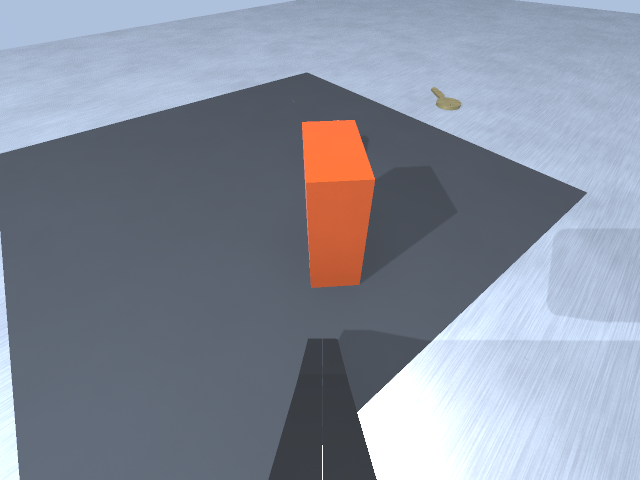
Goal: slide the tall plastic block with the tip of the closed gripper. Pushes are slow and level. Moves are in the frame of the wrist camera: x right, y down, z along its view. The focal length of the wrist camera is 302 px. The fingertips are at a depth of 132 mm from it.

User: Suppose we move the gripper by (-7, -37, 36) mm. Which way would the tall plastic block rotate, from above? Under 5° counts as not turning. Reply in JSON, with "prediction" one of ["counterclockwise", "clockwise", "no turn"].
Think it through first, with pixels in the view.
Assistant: The push goes from (322, 357) to (310, 266).
In the view, it goes mostly up.
The center of mass is at (331, 207). Projected to the push's height, it's at (331, 239).
The push's line passes left of the center of mass.
Pushing up, left of the center of mass, turns it clockwise.
Answer: {"prediction": "clockwise"}

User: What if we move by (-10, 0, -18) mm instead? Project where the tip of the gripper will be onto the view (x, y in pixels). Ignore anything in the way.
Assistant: (297, 376)
